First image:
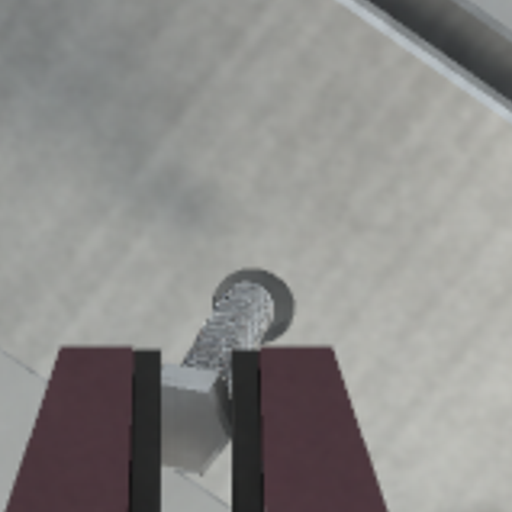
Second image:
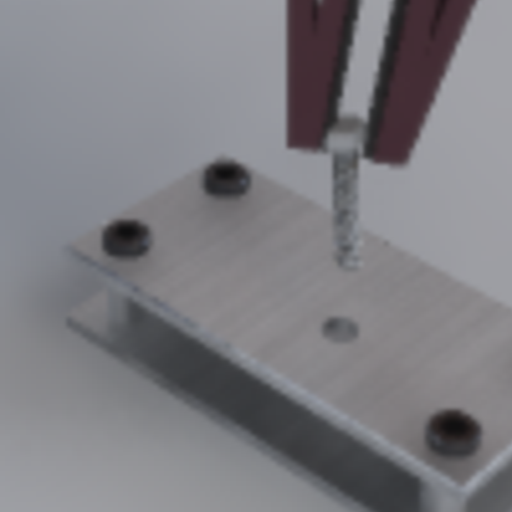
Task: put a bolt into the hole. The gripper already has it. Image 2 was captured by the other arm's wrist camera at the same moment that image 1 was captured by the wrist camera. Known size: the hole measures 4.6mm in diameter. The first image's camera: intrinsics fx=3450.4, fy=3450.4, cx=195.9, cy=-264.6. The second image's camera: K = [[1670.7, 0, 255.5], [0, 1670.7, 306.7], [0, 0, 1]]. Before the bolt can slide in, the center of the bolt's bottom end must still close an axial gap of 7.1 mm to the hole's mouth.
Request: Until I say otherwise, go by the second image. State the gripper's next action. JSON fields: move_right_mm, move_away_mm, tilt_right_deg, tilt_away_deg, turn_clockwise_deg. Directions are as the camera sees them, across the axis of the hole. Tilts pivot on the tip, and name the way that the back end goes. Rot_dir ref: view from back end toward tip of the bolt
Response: {"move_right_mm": -0.2, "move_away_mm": -3.3, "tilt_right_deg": 6, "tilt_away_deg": -6, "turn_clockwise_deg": 0}

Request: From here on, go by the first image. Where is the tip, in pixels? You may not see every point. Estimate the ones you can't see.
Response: (247, 307)

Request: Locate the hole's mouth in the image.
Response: (253, 306)

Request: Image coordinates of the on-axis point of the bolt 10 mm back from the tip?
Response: (210, 372)

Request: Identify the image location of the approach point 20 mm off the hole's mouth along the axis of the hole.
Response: (223, 478)

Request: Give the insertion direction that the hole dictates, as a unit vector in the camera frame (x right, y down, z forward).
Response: [0.09, -0.27, 0.96]

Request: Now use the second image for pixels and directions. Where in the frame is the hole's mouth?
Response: (339, 330)

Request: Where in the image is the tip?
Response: (348, 264)

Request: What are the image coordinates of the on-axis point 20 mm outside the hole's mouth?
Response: (353, 188)

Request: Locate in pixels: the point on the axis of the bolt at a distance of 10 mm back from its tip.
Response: (345, 187)

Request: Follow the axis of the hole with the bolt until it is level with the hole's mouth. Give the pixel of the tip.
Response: (343, 312)

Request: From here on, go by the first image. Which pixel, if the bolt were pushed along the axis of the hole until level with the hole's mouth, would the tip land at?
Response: (257, 252)
